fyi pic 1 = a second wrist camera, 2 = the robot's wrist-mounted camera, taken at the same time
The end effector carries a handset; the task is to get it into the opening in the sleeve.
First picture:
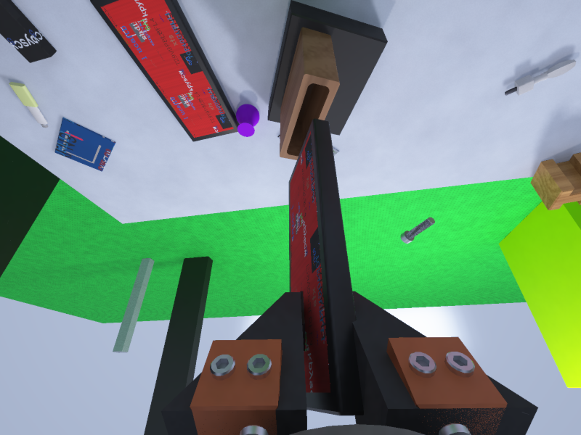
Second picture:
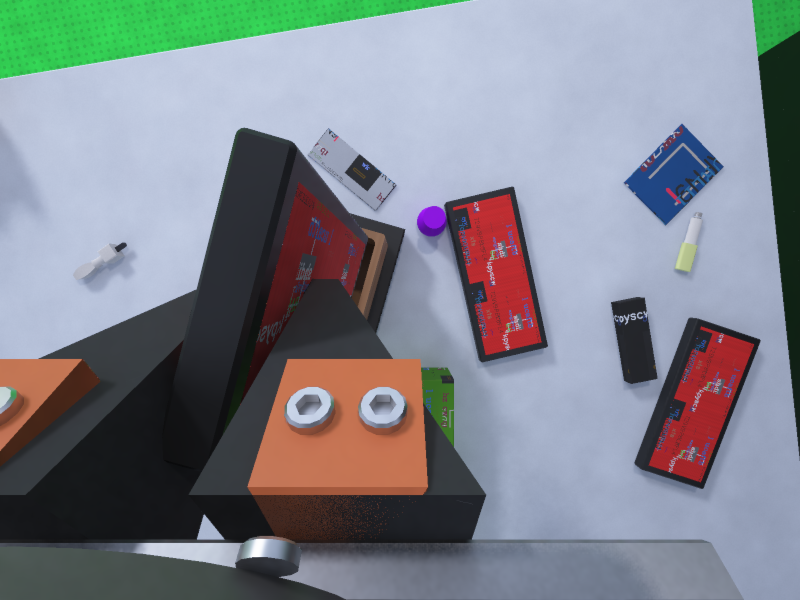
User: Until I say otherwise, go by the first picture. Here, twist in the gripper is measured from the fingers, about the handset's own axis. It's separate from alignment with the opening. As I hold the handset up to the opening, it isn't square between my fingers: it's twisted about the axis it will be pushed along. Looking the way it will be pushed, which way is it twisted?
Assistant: Clockwise
